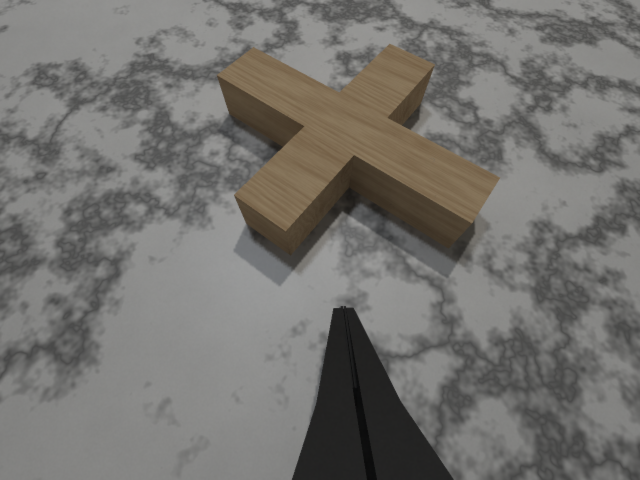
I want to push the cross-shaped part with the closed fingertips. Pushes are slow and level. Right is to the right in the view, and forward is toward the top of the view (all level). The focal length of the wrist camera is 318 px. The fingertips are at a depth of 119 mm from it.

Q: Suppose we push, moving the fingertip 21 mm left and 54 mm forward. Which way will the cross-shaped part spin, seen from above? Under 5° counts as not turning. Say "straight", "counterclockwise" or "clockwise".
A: clockwise

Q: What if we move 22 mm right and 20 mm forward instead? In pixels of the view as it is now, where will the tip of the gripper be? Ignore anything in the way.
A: (394, 265)

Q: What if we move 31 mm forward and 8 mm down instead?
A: (339, 247)
